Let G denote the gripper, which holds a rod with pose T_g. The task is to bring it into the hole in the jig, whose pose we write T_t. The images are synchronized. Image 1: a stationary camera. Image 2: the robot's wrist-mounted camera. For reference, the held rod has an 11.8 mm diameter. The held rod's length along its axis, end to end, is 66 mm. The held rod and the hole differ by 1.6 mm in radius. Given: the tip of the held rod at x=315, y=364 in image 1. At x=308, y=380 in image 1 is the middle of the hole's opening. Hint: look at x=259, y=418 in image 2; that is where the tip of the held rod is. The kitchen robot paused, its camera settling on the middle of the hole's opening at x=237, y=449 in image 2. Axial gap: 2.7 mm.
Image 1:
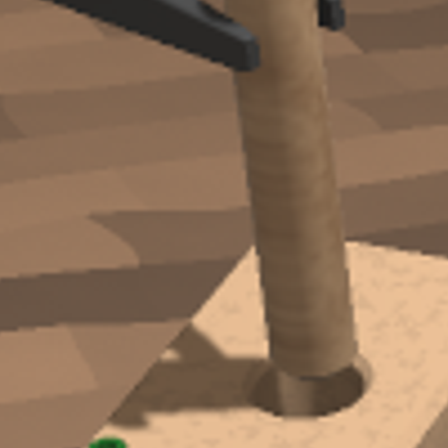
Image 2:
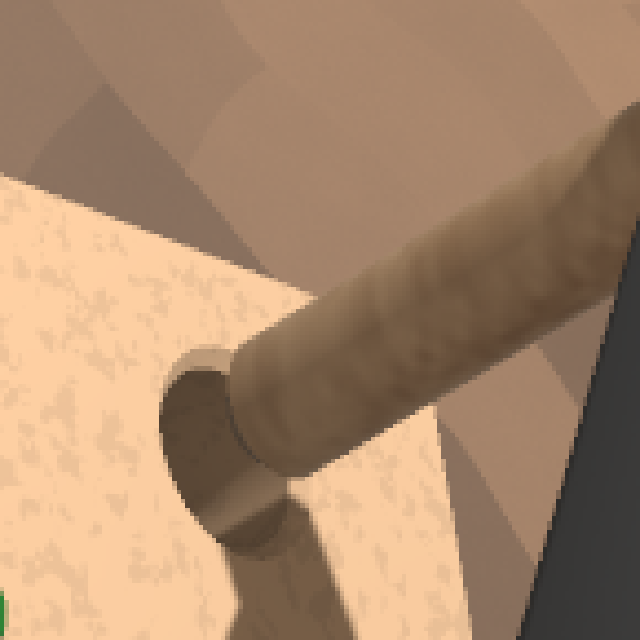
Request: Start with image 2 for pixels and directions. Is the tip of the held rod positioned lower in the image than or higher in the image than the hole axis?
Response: Higher
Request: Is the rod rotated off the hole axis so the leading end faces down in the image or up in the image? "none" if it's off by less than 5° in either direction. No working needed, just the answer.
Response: none
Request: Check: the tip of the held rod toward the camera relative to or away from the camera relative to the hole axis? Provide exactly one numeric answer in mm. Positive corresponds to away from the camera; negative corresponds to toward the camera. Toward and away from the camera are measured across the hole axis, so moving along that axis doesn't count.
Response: 1
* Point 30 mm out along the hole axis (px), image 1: x=283, y=188
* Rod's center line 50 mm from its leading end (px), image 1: x=274, y=39
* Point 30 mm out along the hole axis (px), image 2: x=527, y=275
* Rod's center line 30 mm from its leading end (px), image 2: x=550, y=243
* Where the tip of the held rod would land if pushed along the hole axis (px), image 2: x=234, y=433
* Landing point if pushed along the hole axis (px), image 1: x=317, y=381
